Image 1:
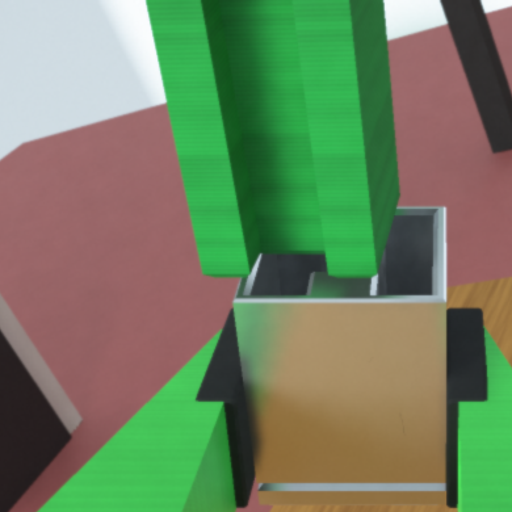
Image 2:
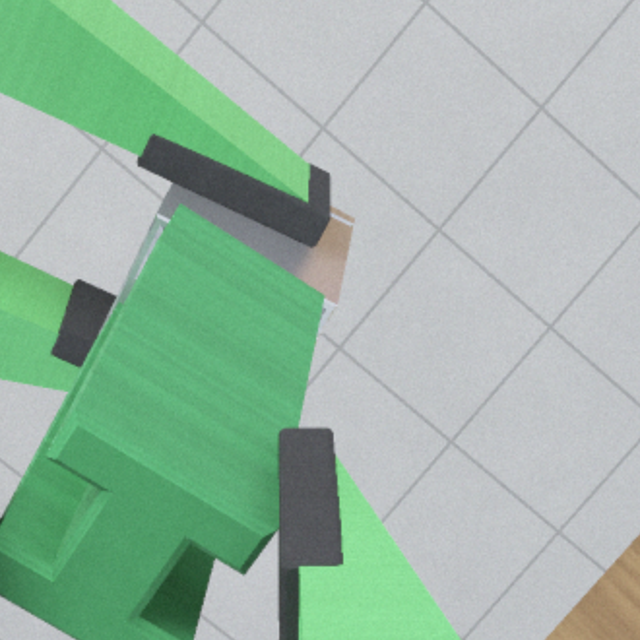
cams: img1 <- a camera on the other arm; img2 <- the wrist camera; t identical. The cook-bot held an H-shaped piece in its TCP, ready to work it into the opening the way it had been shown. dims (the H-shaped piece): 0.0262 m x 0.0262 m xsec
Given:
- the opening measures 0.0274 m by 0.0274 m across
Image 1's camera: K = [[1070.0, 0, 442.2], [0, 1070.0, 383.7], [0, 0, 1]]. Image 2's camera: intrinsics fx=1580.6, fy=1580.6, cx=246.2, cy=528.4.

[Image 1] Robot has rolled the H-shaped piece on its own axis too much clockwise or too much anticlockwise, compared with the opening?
clockwise
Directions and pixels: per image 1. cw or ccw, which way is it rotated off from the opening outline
cw
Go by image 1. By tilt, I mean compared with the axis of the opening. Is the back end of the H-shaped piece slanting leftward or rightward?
It slants leftward.
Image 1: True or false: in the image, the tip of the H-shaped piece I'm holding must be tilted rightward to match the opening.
False
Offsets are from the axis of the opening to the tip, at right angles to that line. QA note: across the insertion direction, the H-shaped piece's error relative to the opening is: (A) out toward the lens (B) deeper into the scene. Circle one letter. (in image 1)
A
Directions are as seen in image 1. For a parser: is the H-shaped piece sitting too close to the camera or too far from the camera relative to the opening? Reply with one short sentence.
It is too close to the camera.
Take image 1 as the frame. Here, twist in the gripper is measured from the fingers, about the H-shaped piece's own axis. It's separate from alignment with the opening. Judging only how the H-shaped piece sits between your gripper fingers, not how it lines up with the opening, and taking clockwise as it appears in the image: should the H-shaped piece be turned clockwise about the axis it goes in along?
No
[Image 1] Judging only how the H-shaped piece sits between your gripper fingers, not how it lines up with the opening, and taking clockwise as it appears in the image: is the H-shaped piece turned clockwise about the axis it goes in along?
Yes
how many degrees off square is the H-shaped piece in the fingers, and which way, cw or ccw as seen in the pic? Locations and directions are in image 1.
32° cw
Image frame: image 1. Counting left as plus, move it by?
-6.1 mm
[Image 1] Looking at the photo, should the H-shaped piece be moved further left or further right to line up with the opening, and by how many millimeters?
Further right, 6.1 mm
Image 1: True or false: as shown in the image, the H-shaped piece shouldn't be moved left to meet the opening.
True
